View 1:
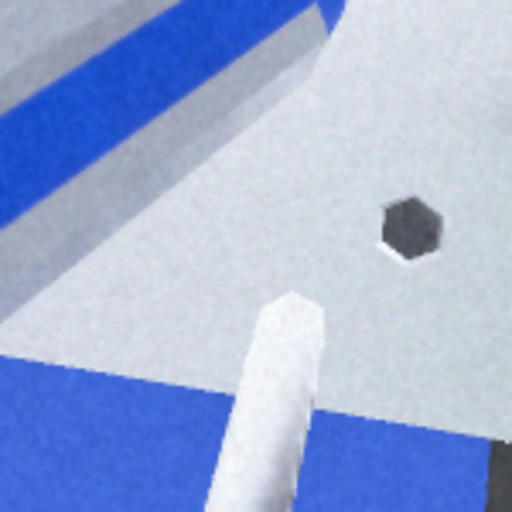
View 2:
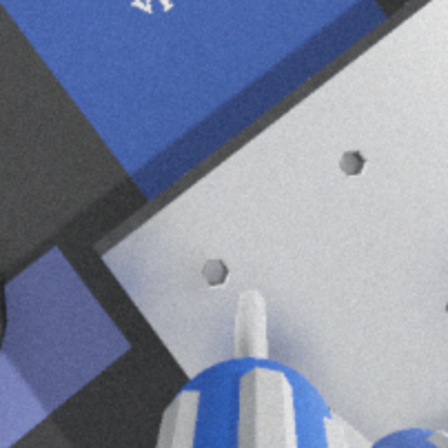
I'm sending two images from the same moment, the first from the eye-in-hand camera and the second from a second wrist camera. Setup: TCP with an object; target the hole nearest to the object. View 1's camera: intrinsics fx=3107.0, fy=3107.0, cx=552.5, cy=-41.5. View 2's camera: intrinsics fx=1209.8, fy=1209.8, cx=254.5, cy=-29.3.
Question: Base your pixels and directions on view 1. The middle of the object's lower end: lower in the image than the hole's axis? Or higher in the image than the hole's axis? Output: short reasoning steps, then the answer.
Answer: Tip at [293, 324], hole at [409, 231]
Gap along the axis ≈ 29.9 mm
Pushed straight in, it lands at [414, 200]
Its miss has a component of 30.7 px up in the image
Scale that way ≈ 12.32 px/mm
Offset = 30.7 / 12.32 = 2.5 mm
Final answer: Higher
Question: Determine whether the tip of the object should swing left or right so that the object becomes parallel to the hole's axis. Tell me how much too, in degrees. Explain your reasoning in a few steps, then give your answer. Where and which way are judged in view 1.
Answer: Tip at [293, 324]
30 mm back along its center line: [252, 494]
If it were straight, that would be at [134, 486]
The difference has a component of 113.4 px right
At about 16.01 px/mm, that's 113.4 / 16.01 = 7.1 mm
Its rear end leans asin(7.1 / 30) = 14° that way, so its tip points left
Final answer: Right, 14°
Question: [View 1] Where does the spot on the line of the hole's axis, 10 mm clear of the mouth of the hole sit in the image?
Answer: [372, 270]
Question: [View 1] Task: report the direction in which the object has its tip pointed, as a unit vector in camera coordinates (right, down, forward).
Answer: [0.00, -0.22, 0.98]
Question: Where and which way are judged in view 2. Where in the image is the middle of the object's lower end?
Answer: [250, 302]
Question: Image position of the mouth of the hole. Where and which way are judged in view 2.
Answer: [216, 273]
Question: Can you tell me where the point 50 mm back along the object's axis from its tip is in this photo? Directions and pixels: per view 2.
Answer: [249, 411]
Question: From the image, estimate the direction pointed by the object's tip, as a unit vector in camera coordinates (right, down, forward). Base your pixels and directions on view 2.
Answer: [0.00, 0.00, 1.00]
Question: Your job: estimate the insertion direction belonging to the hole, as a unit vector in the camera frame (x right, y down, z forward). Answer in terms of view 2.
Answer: [-0.18, 0.15, 0.97]
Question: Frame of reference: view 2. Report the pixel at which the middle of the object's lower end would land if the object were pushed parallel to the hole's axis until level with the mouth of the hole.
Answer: [222, 284]
